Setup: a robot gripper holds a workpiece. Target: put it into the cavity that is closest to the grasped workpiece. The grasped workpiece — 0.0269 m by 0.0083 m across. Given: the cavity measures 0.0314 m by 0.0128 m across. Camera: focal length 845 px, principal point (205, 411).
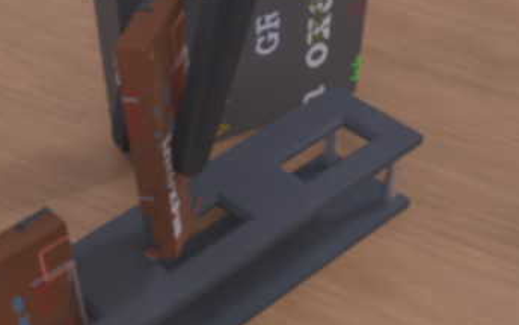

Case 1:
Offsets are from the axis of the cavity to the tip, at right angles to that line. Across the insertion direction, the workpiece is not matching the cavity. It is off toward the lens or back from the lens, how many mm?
Toward the lens, 6 mm.
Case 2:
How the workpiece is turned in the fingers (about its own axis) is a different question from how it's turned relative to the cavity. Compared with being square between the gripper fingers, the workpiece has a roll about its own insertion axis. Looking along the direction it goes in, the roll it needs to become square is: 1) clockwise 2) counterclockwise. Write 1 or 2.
1
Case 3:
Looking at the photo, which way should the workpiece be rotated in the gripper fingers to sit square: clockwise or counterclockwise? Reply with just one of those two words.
clockwise
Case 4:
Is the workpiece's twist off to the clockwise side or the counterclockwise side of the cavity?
counterclockwise
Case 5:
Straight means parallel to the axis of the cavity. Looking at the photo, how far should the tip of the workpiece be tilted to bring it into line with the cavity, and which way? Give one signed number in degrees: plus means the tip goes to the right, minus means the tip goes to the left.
-2.8°
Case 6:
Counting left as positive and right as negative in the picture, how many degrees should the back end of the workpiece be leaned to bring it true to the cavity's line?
-2.8°
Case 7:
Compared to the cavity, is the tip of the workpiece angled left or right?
Right.
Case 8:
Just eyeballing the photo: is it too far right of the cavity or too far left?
It's too far left.
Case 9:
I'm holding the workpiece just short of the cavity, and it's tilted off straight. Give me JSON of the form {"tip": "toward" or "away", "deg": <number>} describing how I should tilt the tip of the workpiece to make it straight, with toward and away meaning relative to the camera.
{"tip": "away", "deg": 3.6}
